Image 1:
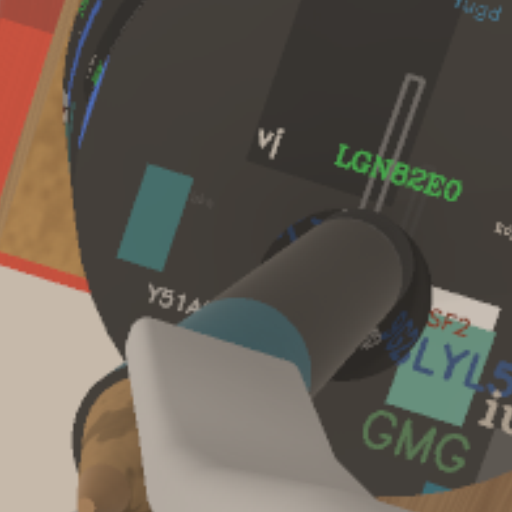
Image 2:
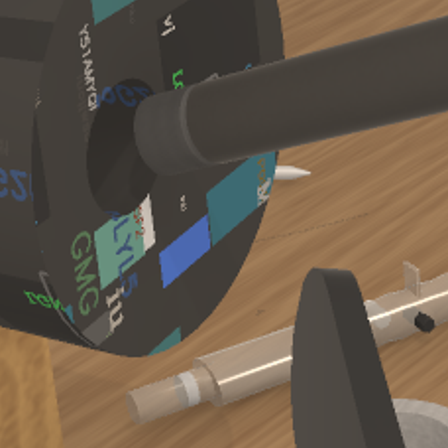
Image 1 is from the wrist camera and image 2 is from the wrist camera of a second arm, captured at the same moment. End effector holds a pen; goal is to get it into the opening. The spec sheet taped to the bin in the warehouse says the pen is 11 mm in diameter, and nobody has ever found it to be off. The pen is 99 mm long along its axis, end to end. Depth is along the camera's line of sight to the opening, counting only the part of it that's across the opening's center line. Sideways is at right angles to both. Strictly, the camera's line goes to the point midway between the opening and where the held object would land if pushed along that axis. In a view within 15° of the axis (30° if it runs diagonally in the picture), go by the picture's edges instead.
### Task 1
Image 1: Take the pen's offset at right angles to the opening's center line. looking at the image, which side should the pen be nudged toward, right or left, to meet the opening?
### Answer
left
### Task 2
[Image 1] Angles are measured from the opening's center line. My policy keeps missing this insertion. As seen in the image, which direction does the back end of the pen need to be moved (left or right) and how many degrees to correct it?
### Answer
Right, 13 degrees
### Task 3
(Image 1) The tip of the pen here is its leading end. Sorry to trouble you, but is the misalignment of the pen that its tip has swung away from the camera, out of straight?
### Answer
Yes
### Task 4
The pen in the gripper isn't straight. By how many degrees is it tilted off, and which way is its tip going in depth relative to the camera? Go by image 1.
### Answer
15°, tip away from the camera
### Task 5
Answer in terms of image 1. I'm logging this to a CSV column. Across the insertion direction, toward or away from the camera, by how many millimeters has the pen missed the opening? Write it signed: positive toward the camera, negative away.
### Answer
3
